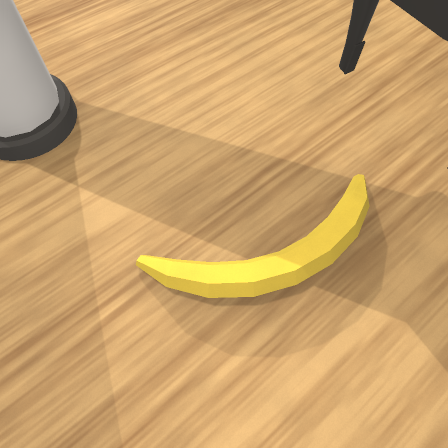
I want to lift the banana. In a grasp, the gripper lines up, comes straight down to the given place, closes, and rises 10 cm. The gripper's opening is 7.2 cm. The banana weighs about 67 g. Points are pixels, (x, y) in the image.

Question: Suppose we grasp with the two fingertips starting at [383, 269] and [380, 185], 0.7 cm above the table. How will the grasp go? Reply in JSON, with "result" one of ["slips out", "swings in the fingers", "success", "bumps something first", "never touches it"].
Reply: {"result": "never touches it"}
